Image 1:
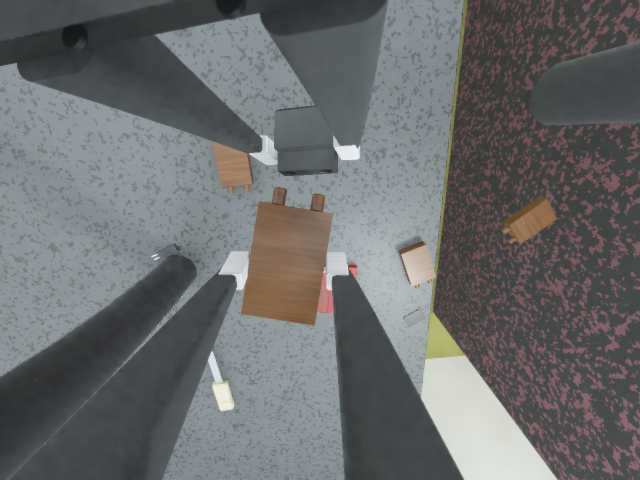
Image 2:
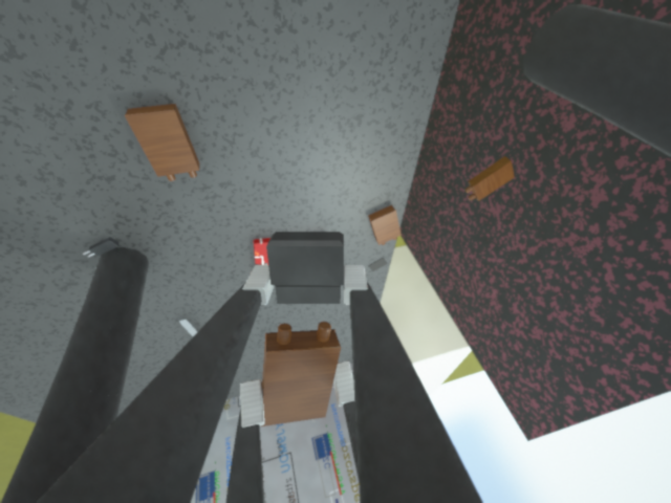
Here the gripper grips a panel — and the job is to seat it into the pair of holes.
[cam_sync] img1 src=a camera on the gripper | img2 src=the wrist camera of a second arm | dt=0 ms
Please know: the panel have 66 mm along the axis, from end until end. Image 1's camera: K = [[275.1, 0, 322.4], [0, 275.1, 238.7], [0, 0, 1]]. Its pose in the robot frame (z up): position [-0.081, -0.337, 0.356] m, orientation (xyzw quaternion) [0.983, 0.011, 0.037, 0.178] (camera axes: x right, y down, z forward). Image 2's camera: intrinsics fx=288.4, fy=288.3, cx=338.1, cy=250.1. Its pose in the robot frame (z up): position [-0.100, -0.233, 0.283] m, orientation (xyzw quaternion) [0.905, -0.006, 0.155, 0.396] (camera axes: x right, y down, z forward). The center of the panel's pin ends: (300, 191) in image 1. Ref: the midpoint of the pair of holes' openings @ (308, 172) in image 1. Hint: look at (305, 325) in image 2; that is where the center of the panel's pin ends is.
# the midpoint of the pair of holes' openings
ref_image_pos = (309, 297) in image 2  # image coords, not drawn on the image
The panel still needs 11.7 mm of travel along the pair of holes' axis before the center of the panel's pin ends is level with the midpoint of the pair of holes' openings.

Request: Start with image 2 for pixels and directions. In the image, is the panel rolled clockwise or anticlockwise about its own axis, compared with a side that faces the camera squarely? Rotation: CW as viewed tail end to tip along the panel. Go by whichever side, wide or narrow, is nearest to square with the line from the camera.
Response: Clockwise

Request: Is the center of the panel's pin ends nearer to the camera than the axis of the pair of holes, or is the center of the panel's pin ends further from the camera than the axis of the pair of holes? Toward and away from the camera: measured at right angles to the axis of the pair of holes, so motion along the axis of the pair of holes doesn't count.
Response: Nearer

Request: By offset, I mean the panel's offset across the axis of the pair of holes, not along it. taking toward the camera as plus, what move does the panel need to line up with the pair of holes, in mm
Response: -7.2 mm

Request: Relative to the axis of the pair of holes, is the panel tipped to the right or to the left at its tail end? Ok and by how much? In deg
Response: 9 degrees left

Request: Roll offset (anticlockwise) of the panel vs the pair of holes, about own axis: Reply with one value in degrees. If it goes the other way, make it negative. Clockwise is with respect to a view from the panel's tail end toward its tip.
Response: -15
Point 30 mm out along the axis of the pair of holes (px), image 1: (307, 227)
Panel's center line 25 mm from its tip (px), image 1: (292, 239)
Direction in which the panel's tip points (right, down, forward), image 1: [0.16, -0.99, -0.02]
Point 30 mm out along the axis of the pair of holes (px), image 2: (312, 342)
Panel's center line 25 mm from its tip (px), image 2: (300, 362)
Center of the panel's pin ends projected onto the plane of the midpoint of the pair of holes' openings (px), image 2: (304, 306)
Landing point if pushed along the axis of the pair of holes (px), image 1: (300, 168)

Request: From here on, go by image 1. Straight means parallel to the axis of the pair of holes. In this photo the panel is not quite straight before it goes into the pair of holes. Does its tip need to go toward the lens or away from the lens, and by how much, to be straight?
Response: Away from the lens, 3°
